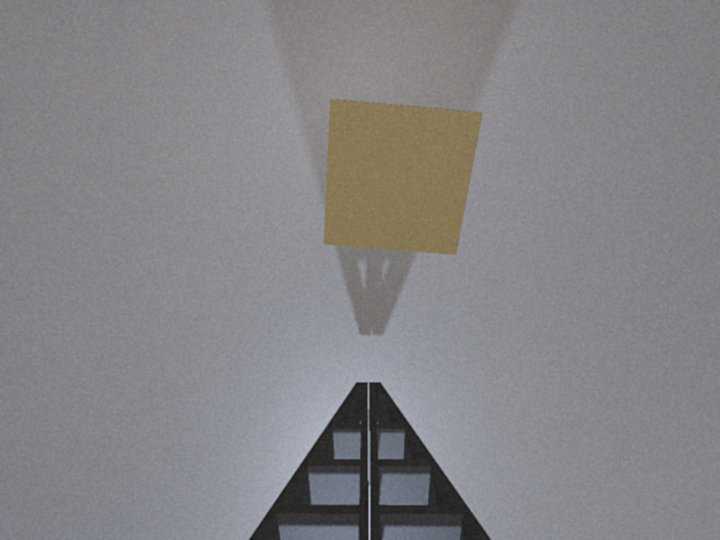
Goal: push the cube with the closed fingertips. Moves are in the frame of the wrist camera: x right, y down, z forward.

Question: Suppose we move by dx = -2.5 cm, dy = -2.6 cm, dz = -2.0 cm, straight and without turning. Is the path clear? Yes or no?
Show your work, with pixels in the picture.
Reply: Path of the gripper's tip: [368, 399] to [243, 298]
Height above the table: 1.1 cm to 2.0 cm
Nothing is in the way.
Answer: Yes
